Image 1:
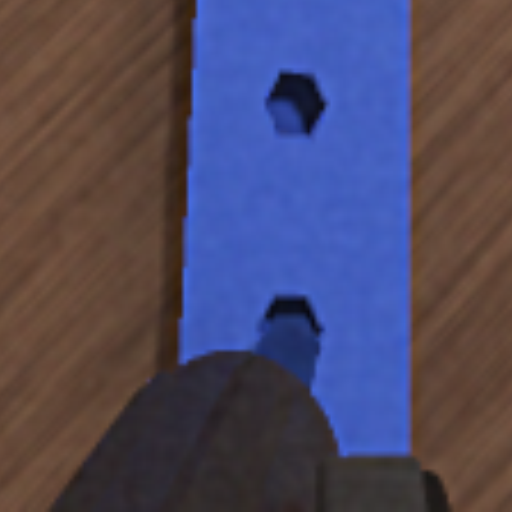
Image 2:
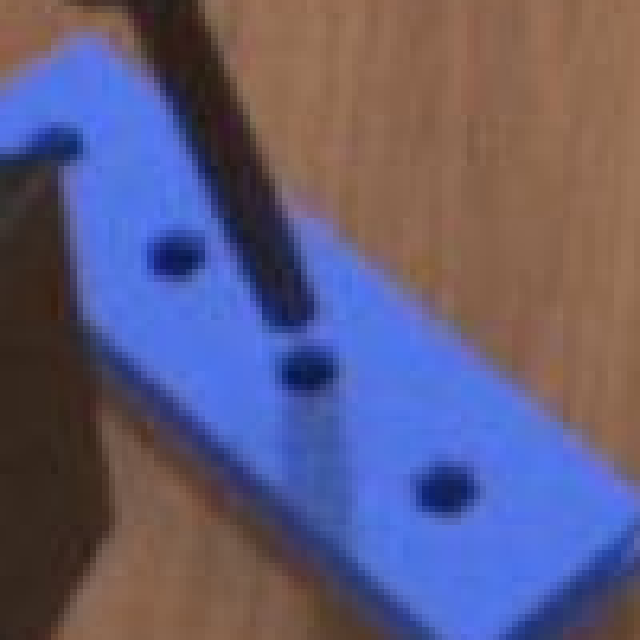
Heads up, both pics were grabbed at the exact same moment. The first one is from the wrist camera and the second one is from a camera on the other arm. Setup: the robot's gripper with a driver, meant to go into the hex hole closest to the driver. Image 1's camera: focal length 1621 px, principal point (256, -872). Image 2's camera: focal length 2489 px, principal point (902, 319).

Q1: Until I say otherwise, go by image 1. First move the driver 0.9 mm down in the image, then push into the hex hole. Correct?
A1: No. Tilt the driver's back end 6 degrees right and 4 degrees down in the image, pivoting on its leading end. Turn it 3 degrees clockwise, as seen from its back end. Then make that move, and push it straight in.
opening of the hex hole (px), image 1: (289, 332)
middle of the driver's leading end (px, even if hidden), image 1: (291, 346)
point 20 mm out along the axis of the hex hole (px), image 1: (293, 381)
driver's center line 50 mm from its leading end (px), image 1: (248, 450)
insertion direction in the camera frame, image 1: [-0.01, 0.39, 0.92]
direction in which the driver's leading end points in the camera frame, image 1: [0.10, 0.46, 0.88]
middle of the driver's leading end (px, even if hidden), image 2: (292, 314)
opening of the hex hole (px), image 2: (306, 368)
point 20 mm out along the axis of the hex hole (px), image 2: (288, 265)
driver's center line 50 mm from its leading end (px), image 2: (173, 30)
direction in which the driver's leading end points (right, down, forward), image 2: [0.05, 0.58, 0.81]
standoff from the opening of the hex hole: 10.0 mm
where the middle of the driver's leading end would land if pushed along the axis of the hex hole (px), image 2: (301, 363)
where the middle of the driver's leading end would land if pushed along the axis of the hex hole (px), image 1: (289, 323)
